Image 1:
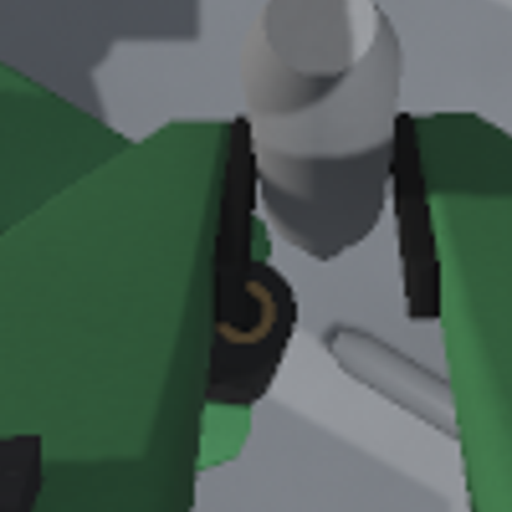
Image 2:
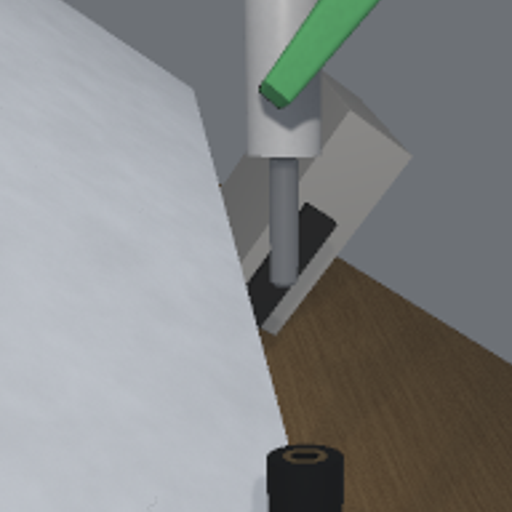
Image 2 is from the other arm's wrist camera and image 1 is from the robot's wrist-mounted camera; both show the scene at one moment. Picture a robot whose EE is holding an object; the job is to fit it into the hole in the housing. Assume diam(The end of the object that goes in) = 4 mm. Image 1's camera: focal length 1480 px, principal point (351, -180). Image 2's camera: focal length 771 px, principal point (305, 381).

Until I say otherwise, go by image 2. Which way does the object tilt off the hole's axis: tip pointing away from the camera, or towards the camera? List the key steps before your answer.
If it were straight, the object would be seen about 84° from end-on
It's seen about 79° from end-on
Its back end leans 84 - 79 = 5° towards the camera, so its tip points away from the camera
Answer: away

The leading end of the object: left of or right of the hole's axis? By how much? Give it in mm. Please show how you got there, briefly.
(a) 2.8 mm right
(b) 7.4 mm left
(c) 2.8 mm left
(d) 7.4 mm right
Tip at (284, 284), hole at (305, 455)
Gap along the axis ≈ 24.0 mm
Pushed straight in, it lands at (286, 443)
Its miss has a component of 18.6 px left
Scale that way ≈ 6.76 px/mm
Offset = 18.6 / 6.76 = 2.8 mm
Answer: c

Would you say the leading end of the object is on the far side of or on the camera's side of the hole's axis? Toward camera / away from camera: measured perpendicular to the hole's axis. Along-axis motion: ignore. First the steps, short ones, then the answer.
Tip at (284, 284), hole at (305, 455)
Gap along the axis ≈ 24.0 mm
Pushed straight in, it lands at (286, 443)
Its miss has a component of 13.1 px away from the camera
Scale that way ≈ 2.1 px/mm
Offset = 13.1 / 2.1 = 6.2 mm
Answer: far side
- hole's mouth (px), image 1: (244, 312)
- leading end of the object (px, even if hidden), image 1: (325, 239)
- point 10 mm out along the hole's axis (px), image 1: (248, 293)
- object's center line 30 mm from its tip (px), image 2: (283, 61)
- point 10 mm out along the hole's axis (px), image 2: (304, 388)
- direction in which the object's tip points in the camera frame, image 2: [-0.01, 0.95, 0.32]
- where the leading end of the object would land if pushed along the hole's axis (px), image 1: (305, 291)
